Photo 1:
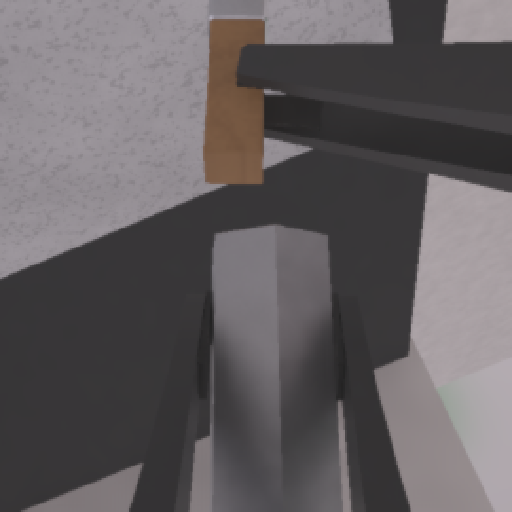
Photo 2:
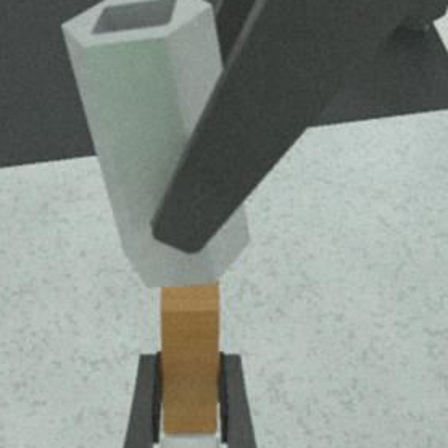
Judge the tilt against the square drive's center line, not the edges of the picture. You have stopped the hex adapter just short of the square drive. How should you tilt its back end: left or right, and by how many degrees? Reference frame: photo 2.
Right, 10°
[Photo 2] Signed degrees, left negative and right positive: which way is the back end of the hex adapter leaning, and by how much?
-10°
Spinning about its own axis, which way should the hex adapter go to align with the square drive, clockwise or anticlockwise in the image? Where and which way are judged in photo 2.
It should go anticlockwise.
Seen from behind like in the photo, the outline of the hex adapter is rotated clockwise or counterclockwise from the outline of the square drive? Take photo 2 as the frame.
clockwise
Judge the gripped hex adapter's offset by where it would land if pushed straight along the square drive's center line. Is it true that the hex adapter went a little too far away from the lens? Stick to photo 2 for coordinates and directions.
No
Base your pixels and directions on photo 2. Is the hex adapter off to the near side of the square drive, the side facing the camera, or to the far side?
near
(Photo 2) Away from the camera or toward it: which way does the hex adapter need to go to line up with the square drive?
away
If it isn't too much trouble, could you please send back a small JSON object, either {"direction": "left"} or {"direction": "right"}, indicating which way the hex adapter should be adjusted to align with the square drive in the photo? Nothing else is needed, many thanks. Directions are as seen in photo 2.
{"direction": "right"}
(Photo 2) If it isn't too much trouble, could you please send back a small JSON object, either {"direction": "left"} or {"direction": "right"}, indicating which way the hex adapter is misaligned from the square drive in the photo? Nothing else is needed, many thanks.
{"direction": "left"}
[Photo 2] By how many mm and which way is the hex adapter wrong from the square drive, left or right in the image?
0.7 mm left
